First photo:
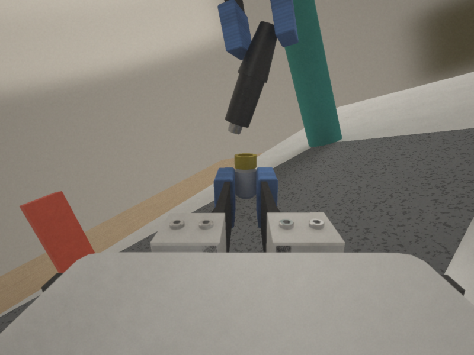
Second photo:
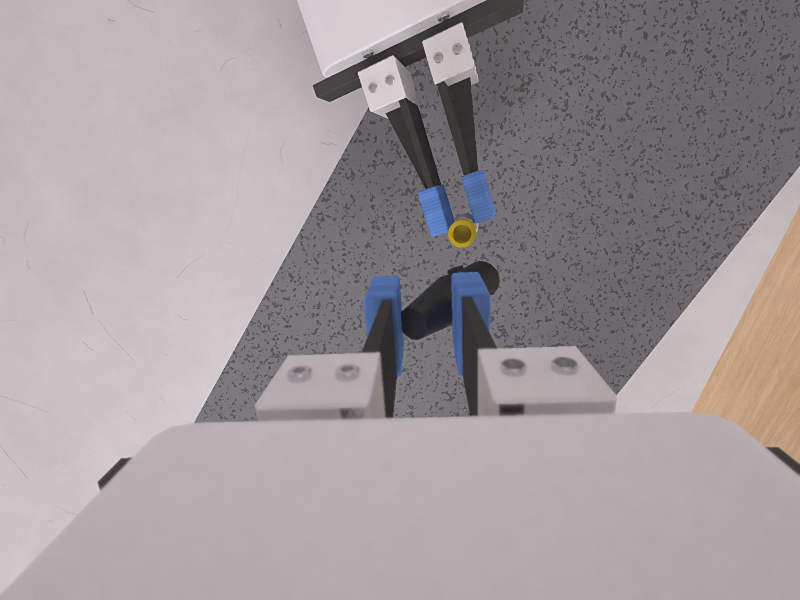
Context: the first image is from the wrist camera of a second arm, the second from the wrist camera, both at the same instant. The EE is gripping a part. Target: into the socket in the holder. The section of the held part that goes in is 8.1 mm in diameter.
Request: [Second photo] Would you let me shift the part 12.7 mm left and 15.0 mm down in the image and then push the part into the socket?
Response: No. That move goes the wrong way. Tilt the part's tail end 21° right, pivoting on its tip. Shift the part 12.7 mm left and 15.0 mm up in the image. Then slide it straight in.
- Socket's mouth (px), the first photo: [245, 155]
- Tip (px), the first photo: [233, 132]
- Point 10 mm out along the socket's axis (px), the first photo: [245, 136]
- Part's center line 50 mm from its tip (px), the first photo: [263, 44]
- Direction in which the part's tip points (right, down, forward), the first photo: [-0.32, 0.88, 0.35]
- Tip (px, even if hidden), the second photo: [487, 275]
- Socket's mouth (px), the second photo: [461, 234]
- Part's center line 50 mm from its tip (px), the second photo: [427, 314]
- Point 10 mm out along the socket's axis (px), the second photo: [459, 238]
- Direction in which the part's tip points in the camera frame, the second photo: [0.56, -0.31, 0.77]
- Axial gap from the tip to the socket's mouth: 11.0 mm
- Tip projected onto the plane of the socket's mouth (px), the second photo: [488, 268]
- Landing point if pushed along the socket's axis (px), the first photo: [234, 150]
